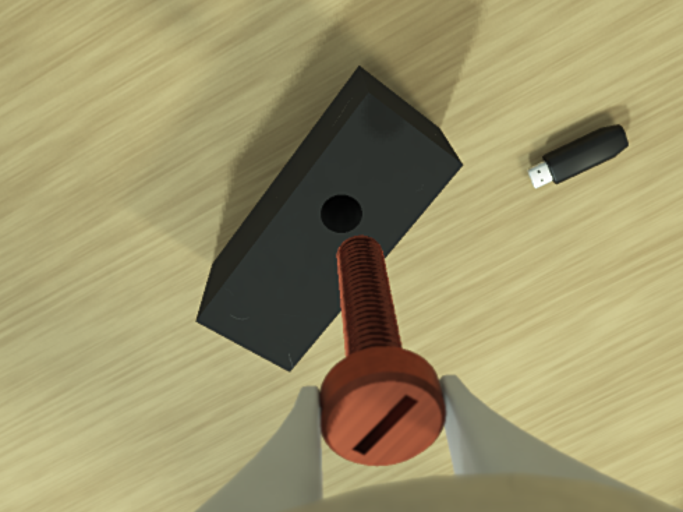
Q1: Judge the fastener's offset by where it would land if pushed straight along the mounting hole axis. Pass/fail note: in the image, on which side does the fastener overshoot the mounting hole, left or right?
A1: Right
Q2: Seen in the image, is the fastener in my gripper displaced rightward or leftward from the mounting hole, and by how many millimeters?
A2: Rightward, 3.5 mm
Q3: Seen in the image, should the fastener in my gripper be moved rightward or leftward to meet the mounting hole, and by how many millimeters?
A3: Leftward, 3.5 mm
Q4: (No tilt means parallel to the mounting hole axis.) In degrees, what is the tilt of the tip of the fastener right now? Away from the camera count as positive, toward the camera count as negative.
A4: -4°
